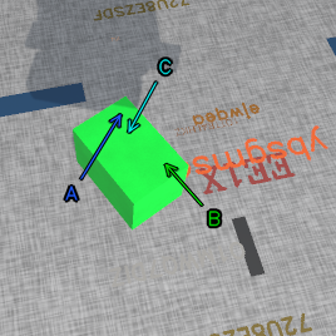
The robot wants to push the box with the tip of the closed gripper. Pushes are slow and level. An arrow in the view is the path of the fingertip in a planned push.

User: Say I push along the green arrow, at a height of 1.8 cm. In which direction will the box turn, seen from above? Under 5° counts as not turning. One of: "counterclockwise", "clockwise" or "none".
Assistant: counterclockwise
